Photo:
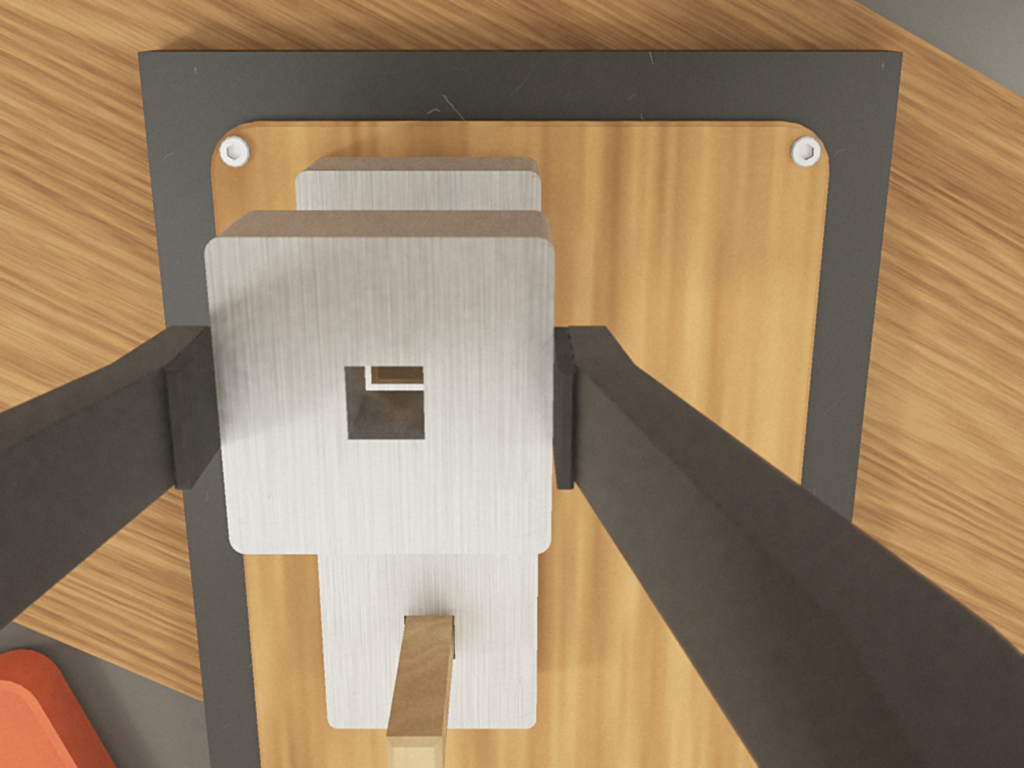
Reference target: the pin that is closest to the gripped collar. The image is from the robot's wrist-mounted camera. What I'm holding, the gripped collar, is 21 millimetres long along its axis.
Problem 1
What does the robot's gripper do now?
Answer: It's lined up and straight, so slide it straight on.
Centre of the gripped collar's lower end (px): (399, 357)
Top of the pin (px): (400, 356)
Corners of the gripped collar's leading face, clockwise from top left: (240, 209), (549, 209), (545, 493), (262, 492)
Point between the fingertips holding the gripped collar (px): (389, 379)
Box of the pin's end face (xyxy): [376, 334, 424, 378]
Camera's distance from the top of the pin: 17.0 cm
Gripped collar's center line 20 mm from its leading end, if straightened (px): (385, 401)
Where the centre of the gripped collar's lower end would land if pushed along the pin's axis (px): (400, 354)
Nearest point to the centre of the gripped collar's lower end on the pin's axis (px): (399, 359)
